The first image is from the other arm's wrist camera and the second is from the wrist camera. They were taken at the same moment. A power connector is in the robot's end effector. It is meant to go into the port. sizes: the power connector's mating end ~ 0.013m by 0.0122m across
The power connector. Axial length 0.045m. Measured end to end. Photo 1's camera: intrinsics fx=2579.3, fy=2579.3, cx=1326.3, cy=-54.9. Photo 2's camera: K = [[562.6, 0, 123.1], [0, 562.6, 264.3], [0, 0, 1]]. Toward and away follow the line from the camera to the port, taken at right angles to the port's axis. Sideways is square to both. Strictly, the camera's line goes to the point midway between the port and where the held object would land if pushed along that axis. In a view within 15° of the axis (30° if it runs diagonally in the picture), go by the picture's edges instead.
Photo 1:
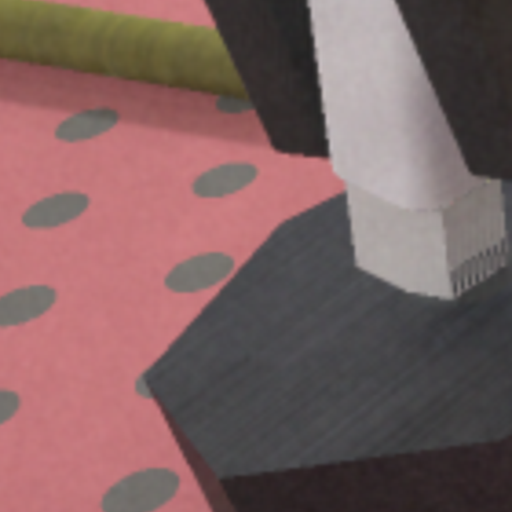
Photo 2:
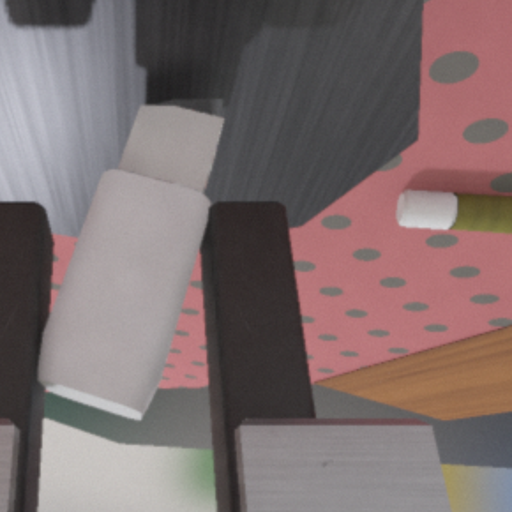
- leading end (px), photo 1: [439, 262]
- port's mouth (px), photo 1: [476, 274]
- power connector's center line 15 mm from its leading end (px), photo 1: [426, 152]
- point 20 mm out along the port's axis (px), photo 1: [410, 126]
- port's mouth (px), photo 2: [179, 125]
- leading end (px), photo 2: [179, 130]
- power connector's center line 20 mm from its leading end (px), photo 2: [143, 239]
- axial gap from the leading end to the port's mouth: 4.3 mm
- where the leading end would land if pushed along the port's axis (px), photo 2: [178, 109]
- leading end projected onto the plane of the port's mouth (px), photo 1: [453, 294]

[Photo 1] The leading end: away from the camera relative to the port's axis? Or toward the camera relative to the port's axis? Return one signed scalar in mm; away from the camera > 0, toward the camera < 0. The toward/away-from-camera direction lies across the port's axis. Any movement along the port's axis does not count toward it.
-2.5

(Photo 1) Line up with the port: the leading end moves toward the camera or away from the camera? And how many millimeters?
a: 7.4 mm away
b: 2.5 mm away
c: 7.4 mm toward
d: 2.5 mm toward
b

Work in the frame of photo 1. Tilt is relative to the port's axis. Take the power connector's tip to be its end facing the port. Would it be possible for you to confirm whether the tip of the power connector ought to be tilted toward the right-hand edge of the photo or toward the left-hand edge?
It ought to be tilted toward the right-hand edge.

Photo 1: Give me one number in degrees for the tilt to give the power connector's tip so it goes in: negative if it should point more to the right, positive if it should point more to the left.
-13.4°

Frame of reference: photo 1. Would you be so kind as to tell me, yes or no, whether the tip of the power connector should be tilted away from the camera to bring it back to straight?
No
